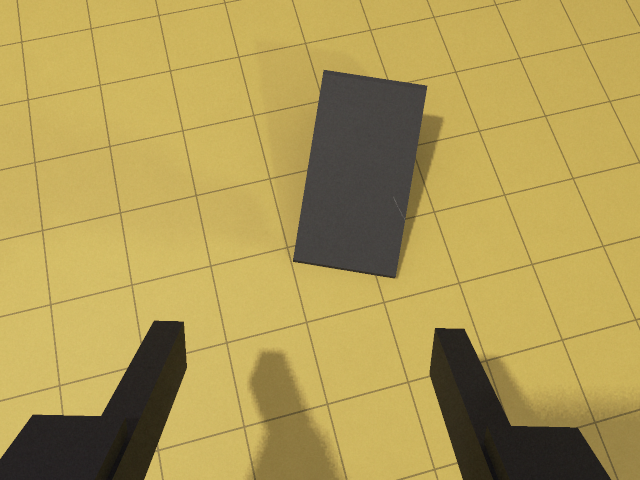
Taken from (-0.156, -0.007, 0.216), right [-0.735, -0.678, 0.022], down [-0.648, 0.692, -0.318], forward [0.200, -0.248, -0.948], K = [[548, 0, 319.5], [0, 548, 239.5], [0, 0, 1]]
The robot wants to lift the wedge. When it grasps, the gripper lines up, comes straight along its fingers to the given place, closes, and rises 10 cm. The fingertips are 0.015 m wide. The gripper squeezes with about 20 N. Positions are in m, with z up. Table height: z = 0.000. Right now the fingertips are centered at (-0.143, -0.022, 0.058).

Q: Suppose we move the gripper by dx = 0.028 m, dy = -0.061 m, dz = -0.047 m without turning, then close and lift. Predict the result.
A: It's held firmly, and lifts cleanly.

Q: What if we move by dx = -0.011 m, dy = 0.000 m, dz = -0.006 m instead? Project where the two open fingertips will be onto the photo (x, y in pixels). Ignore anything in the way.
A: (217, 372) and (456, 378)

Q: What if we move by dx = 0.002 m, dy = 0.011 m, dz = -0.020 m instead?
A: (168, 375) and (391, 381)

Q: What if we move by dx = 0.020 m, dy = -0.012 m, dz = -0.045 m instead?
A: (199, 301) and (385, 306)

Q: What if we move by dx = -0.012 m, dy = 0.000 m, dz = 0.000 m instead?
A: (215, 373) and (463, 379)

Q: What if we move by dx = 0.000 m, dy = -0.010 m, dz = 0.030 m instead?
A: (191, 295) and (485, 302)

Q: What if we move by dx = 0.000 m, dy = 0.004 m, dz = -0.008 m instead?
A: (180, 358) and (416, 364)
